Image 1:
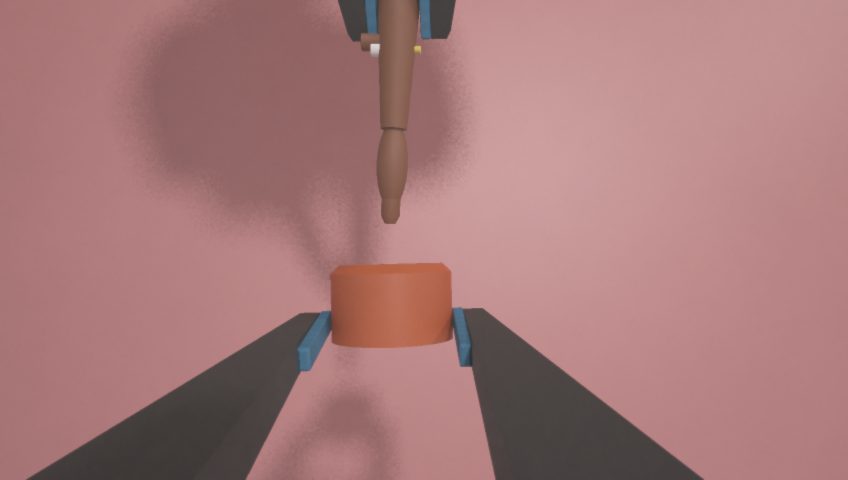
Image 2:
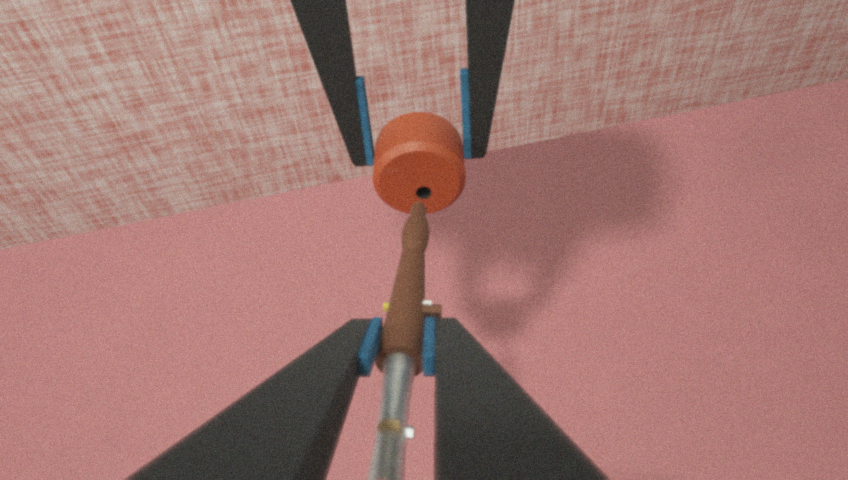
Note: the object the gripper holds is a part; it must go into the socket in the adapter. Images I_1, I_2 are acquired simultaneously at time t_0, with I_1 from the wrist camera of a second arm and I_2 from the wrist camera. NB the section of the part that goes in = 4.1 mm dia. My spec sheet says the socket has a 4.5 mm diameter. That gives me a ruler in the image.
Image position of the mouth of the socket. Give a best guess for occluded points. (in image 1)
[387, 264]
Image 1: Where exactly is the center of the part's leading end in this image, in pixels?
[390, 223]
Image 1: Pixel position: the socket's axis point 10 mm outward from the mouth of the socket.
[386, 218]
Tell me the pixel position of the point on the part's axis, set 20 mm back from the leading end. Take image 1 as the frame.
[393, 130]
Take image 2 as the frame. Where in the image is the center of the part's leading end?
[419, 205]
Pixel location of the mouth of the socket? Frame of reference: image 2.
[423, 192]
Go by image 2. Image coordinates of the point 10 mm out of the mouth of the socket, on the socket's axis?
[423, 216]
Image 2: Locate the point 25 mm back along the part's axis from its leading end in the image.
[411, 269]
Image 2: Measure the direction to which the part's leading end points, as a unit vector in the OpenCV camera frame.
[0.07, -0.64, 0.76]
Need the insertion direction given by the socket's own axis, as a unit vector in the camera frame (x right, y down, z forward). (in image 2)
[-0.01, -0.70, 0.72]
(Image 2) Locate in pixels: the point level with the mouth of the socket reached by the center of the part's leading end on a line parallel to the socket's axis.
[419, 184]
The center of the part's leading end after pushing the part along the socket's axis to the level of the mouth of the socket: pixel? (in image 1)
[391, 264]
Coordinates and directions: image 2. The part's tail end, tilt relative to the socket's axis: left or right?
Left
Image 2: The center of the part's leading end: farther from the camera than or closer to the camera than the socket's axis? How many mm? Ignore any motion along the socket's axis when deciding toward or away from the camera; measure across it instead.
3 mm closer
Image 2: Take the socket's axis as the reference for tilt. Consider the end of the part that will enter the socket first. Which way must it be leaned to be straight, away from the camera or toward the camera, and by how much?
Toward the camera, 4°
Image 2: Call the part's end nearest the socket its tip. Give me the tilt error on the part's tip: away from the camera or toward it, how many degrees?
Away from the camera, 4°
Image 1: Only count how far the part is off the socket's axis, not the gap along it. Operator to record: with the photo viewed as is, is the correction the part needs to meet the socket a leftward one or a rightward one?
Leftward
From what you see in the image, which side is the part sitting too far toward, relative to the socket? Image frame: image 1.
The right
